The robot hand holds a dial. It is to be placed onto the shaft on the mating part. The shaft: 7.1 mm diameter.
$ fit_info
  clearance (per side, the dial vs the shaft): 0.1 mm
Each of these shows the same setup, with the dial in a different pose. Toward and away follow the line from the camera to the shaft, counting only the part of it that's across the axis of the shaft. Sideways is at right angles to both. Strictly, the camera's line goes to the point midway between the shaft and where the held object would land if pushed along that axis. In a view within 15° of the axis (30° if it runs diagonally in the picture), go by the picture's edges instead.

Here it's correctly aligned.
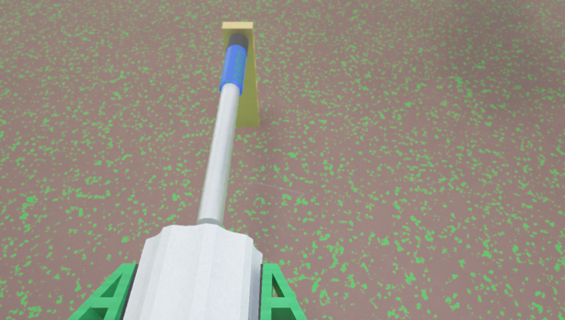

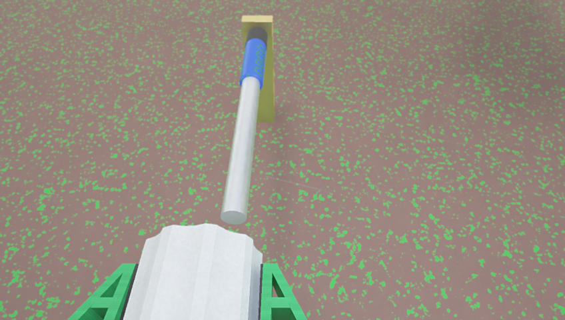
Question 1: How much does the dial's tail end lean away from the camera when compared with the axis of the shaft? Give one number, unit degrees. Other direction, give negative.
-1
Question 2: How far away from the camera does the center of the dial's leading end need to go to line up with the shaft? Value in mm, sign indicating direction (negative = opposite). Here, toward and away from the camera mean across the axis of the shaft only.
-3.4

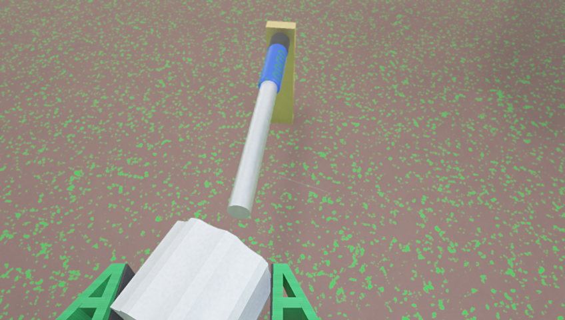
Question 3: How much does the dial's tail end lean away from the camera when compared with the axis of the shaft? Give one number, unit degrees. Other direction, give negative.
+6
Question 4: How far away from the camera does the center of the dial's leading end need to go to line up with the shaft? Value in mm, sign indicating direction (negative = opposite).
+3.6

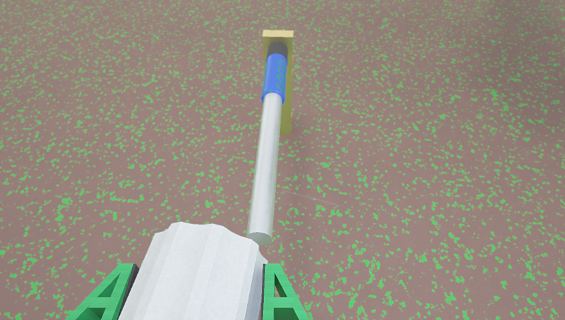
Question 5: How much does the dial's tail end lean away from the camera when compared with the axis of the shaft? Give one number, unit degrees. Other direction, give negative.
0

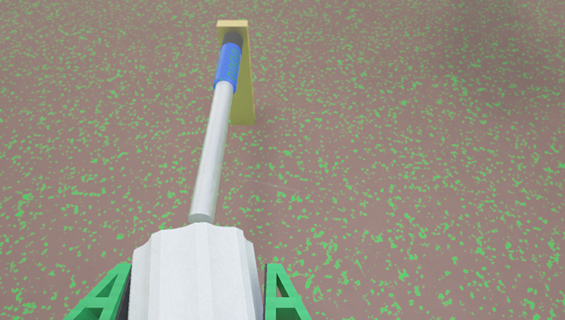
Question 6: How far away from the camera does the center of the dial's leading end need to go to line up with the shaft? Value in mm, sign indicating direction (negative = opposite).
0.0

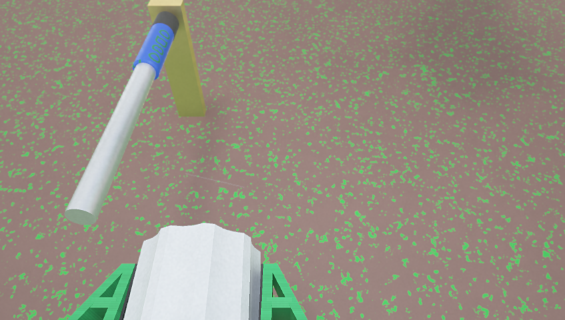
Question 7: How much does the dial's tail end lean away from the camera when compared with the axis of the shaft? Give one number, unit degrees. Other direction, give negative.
-1
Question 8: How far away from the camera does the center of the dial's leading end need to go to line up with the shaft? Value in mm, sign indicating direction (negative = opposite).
-0.6

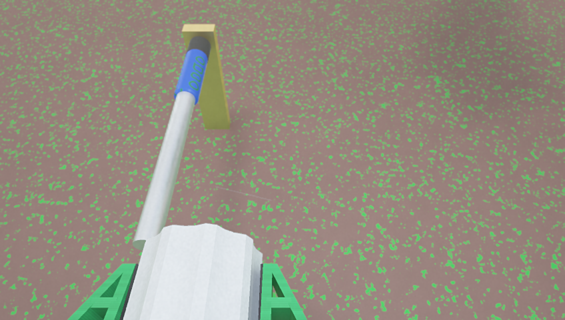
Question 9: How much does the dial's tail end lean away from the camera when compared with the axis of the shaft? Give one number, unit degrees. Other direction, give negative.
-2
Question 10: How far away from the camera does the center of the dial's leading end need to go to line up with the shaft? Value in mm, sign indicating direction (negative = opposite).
+6.7

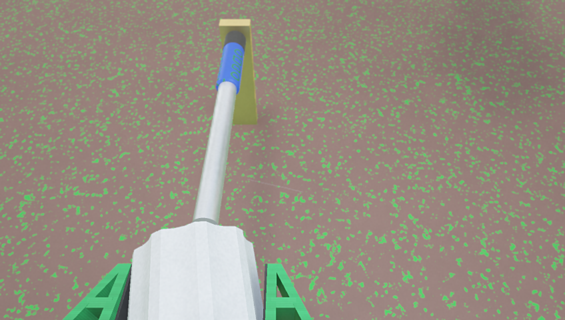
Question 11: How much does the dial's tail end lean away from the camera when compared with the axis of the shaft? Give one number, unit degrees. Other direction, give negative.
-4
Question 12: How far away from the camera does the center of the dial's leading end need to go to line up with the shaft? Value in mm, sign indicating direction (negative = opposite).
-0.5
